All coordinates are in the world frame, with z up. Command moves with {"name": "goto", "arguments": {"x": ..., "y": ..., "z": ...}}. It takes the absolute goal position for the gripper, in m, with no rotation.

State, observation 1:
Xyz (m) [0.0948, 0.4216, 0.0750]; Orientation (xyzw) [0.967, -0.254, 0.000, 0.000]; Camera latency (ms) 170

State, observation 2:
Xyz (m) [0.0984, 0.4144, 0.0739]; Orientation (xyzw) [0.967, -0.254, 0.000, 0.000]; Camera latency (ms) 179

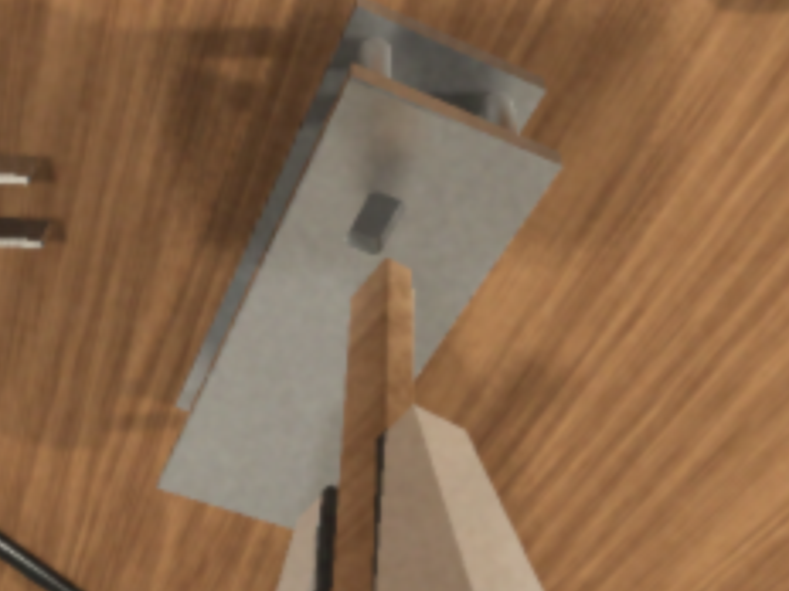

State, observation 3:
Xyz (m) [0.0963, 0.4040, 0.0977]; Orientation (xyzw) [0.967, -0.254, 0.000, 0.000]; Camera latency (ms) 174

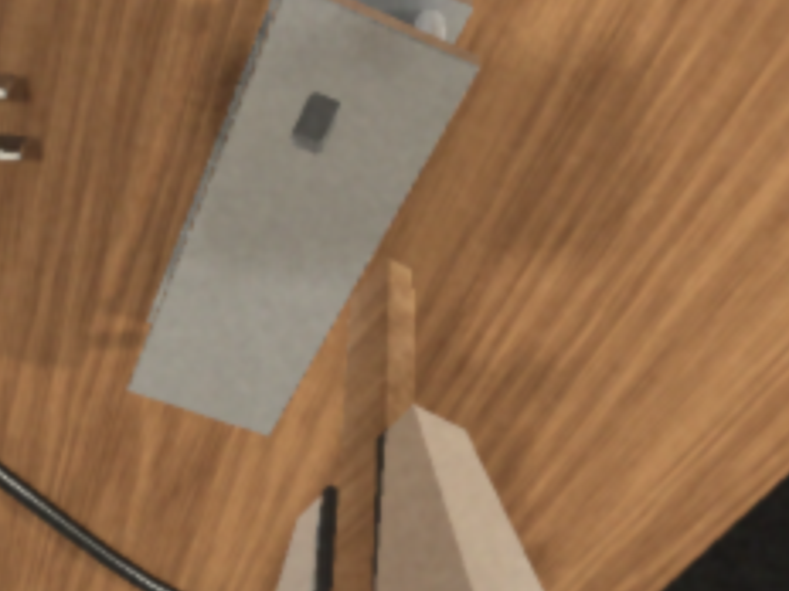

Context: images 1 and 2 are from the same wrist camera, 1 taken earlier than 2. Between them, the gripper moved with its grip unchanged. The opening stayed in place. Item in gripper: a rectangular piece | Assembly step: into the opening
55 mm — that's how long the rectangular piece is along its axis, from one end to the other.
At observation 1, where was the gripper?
[0.0948, 0.4216, 0.0750]

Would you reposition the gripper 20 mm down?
{"name": "goto", "arguments": {"x": 0.0963, "y": 0.4040, "z": 0.0777}}
